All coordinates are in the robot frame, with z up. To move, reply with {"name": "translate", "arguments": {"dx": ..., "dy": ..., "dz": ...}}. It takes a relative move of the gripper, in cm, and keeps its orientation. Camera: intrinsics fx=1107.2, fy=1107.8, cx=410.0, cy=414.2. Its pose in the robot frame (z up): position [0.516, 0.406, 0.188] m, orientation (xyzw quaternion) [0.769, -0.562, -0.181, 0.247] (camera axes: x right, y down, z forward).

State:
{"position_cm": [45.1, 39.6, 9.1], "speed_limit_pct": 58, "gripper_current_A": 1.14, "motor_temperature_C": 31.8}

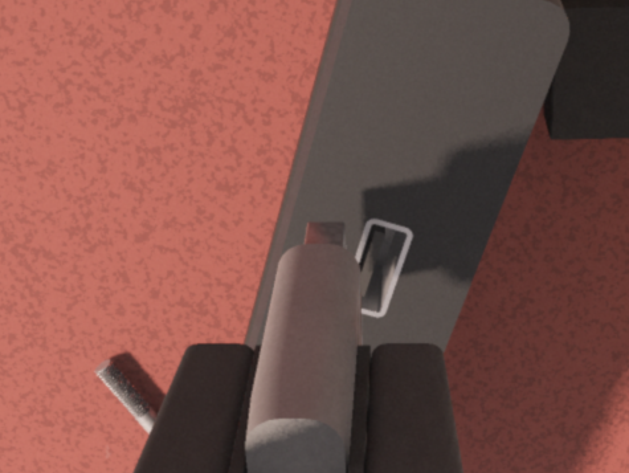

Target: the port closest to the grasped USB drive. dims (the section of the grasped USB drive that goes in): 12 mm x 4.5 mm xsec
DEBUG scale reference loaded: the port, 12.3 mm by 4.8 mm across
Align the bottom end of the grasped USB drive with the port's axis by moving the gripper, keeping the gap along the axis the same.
{"name": "translate", "arguments": {"dx": -0.2, "dy": -0.7, "dz": 0.0}}
